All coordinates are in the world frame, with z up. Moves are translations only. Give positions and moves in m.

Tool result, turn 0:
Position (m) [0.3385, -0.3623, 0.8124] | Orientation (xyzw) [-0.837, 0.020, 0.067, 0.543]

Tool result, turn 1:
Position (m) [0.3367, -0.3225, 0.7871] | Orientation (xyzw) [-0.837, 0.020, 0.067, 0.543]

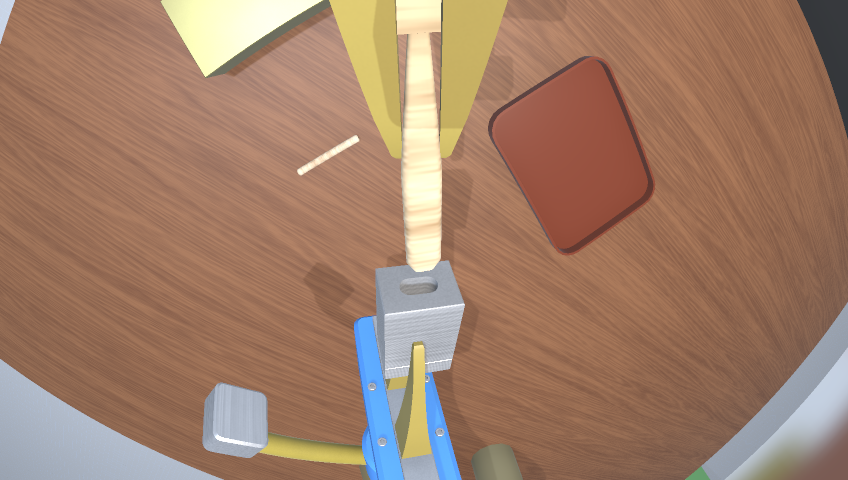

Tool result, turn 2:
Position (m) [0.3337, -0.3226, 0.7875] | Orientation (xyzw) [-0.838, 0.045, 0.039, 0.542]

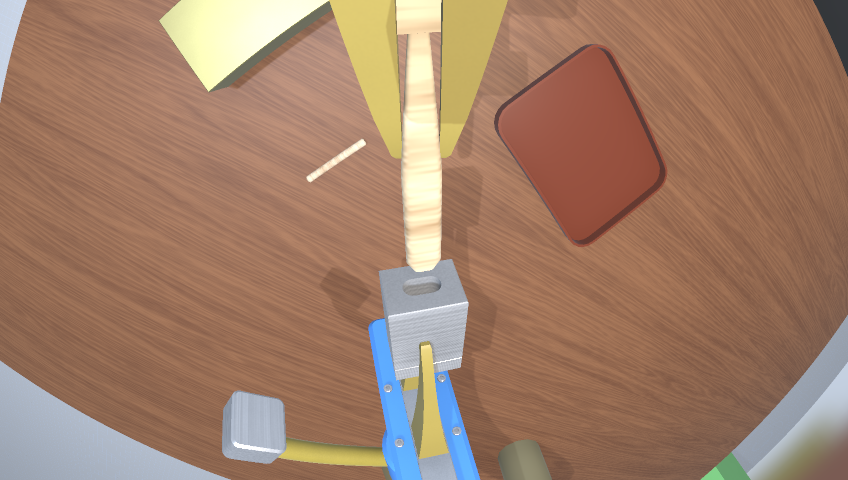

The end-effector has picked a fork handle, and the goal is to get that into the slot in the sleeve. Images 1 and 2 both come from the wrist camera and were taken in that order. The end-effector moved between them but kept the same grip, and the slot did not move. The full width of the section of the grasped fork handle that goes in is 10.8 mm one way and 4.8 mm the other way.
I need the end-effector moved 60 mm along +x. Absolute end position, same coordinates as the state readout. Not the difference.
[0.3937, -0.3226, 0.7875]

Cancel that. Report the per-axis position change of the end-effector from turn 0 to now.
[-0.0048, 0.0397, -0.0249]

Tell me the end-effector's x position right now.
0.3337 m
